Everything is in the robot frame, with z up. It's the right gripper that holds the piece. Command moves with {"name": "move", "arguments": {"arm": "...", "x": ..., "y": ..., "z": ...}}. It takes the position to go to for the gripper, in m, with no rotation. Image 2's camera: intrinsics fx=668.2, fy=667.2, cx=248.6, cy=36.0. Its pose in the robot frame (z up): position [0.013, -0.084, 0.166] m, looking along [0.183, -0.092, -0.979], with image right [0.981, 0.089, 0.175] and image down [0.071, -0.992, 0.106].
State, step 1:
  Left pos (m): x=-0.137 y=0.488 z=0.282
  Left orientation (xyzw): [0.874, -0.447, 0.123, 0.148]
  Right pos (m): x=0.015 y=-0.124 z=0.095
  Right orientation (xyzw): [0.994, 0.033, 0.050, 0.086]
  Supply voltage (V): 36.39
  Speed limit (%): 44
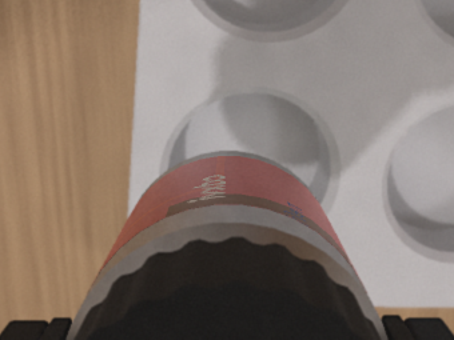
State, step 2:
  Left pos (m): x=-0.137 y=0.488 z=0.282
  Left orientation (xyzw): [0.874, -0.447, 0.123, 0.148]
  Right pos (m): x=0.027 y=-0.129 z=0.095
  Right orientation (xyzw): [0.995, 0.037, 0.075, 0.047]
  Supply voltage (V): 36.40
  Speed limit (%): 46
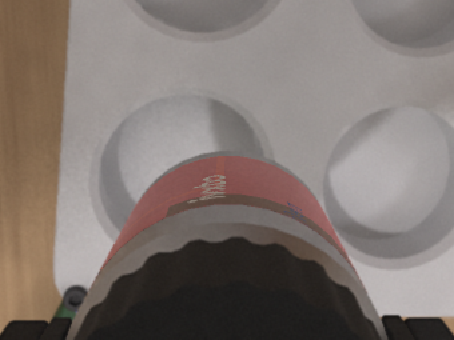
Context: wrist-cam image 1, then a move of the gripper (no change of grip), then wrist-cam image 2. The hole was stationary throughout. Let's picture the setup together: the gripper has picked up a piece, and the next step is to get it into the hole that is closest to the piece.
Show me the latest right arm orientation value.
[0.995, 0.037, 0.075, 0.047]
